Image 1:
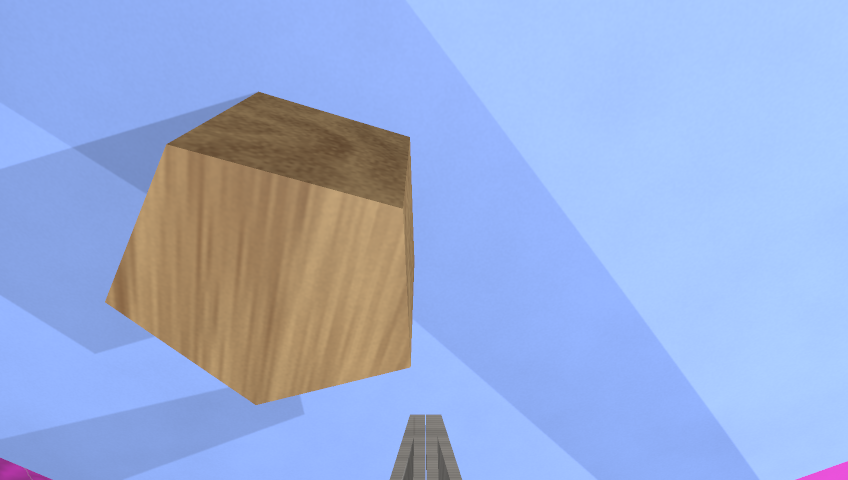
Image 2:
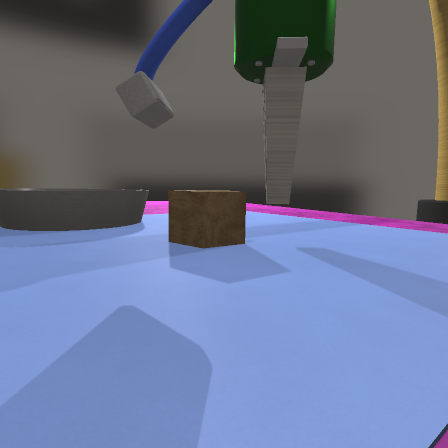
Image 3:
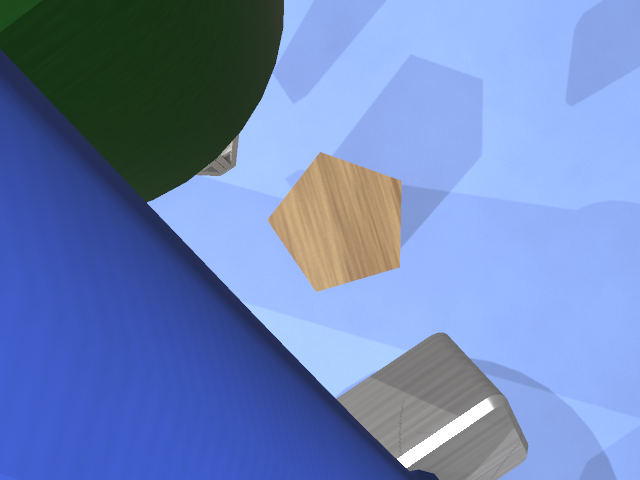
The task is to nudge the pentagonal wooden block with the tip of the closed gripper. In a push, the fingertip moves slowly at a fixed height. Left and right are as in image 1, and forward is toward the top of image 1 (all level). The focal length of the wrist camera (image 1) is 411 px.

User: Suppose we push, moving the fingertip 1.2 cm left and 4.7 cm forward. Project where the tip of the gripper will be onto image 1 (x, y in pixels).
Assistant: (364, 282)

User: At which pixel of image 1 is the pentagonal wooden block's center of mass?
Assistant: (299, 244)

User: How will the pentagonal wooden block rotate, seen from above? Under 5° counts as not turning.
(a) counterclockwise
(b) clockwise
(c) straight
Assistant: a
